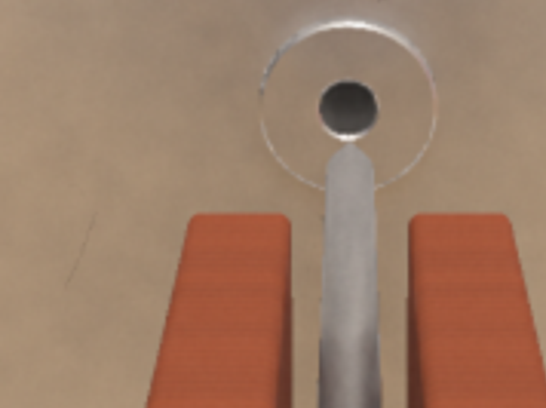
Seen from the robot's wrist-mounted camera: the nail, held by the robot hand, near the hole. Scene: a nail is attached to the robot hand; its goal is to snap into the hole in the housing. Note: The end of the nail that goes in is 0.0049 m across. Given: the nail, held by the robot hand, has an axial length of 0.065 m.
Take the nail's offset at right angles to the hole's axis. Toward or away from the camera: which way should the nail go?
Away from the camera
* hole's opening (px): (348,109)
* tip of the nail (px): (349,145)
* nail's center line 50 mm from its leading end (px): (349,380)
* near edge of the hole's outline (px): (348,81)
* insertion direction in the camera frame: [0.00, -0.18, 0.98]
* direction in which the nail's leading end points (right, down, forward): [0.00, -0.18, 0.98]
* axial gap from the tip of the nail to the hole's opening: 1.3 cm
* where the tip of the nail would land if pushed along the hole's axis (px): (349,102)
